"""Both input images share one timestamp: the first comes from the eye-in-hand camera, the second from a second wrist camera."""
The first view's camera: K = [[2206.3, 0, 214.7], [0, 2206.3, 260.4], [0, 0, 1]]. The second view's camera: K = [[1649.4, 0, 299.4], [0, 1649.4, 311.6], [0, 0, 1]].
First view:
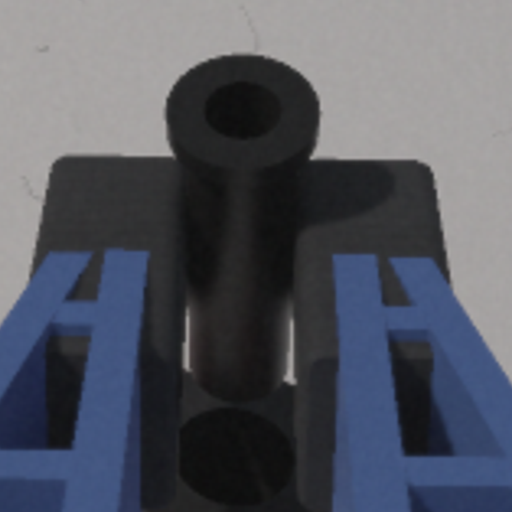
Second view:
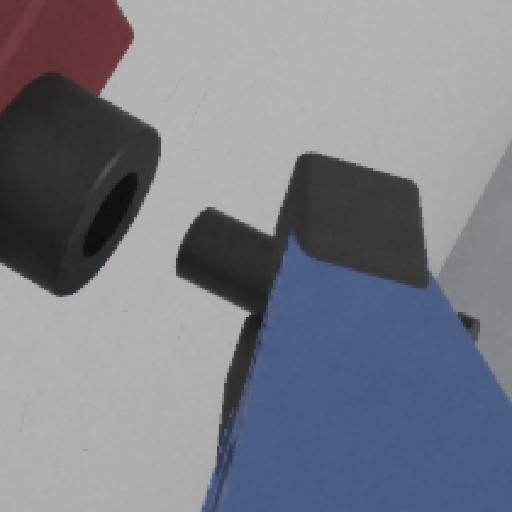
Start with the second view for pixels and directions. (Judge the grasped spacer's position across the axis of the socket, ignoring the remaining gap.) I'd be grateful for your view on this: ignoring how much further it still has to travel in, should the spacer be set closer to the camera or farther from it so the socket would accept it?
closer
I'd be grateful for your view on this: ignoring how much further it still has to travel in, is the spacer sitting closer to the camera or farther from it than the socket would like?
farther
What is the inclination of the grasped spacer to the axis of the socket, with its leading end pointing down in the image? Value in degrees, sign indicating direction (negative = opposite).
3.9
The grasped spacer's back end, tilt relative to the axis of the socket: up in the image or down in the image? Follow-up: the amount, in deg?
3.9° up
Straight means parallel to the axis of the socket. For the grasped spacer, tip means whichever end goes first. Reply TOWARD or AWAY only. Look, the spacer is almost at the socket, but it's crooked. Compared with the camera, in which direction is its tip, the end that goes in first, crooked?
AWAY
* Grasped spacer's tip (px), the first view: (238, 361)
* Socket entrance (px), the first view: (233, 456)
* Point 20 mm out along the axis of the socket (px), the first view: (266, 301)
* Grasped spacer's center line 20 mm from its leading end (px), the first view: (241, 207)
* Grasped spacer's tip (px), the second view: (195, 242)
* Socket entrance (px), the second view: (110, 215)
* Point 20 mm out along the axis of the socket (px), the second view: (272, 309)
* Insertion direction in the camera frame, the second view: [-0.86, -0.50, 0.13]
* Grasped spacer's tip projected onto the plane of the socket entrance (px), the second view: (125, 201)
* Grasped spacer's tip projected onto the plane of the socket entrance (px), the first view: (225, 427)
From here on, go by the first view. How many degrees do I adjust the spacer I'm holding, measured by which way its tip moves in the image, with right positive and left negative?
-6.1°
